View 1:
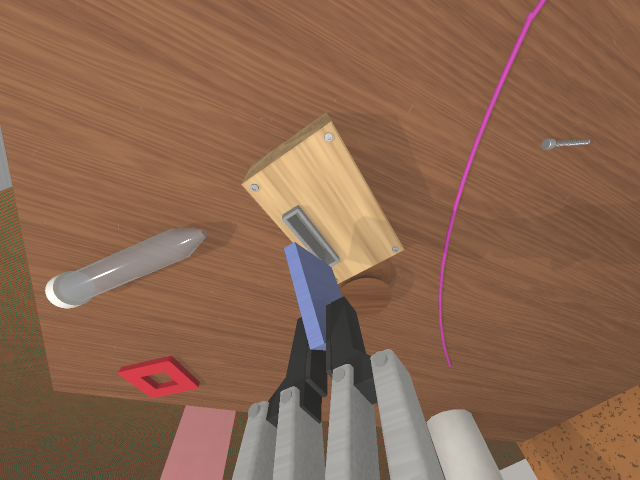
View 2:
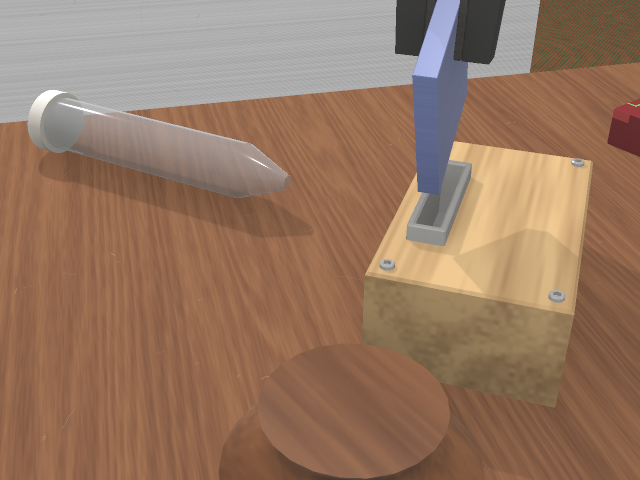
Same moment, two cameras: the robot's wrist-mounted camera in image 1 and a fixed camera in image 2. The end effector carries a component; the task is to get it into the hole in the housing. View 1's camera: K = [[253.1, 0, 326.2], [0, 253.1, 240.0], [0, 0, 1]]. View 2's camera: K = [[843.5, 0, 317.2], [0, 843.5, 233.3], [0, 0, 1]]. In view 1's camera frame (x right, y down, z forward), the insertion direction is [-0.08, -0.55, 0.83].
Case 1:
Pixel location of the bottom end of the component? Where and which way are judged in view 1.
(310, 258)
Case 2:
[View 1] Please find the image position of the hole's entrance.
(312, 242)
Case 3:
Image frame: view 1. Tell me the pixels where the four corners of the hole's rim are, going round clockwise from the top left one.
(286, 220), (297, 213), (335, 261), (326, 266)
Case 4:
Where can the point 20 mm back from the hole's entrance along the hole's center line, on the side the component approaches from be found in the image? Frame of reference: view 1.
(314, 261)
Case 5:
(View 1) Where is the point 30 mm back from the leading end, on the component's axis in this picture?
(325, 305)
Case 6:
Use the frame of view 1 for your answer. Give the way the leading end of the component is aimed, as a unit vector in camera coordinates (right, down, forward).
[-0.30, -0.79, 0.54]
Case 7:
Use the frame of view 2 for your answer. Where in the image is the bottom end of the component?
(443, 141)
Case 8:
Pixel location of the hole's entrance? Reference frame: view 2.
(441, 191)
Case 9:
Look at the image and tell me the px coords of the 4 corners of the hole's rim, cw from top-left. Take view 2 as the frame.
(443, 161), (465, 164), (439, 226), (415, 222)
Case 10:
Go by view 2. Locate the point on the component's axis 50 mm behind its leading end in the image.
(442, 25)
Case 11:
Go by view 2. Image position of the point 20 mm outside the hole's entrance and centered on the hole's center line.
(446, 138)
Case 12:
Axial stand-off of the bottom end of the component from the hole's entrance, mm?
18 mm
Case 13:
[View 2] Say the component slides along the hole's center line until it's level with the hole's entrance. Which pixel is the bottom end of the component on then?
(438, 188)
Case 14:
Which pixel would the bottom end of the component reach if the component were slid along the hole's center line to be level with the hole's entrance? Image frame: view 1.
(309, 241)
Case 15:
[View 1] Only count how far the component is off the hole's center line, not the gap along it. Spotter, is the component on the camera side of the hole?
Yes
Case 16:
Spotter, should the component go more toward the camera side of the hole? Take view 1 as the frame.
No
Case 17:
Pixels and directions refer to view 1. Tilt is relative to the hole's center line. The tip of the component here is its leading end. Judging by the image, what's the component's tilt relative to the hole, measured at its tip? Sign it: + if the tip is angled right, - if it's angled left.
-13.0°
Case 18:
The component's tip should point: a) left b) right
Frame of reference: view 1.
b
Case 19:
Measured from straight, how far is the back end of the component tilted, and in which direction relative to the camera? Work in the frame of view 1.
21.5°, away from the camera
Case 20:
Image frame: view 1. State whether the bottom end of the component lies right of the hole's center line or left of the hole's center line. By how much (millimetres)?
Left, 2 mm
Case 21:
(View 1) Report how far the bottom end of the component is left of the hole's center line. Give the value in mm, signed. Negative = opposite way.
2
